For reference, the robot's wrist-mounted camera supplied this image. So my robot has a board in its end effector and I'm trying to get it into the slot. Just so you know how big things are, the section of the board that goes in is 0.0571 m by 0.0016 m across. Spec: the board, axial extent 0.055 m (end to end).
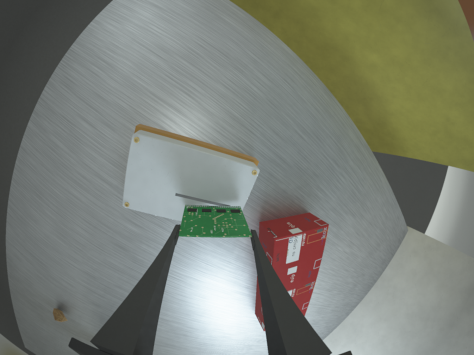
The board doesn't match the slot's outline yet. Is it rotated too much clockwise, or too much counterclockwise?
It's rotated too much counterclockwise.
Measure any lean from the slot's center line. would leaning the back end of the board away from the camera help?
yes
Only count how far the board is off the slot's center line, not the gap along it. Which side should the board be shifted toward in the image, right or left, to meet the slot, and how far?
Left, 8.7 mm
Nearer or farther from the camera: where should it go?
nearer
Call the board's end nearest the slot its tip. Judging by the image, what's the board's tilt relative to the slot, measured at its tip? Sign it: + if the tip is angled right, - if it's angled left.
3°
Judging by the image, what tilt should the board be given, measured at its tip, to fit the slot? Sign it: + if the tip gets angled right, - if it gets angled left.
-3°
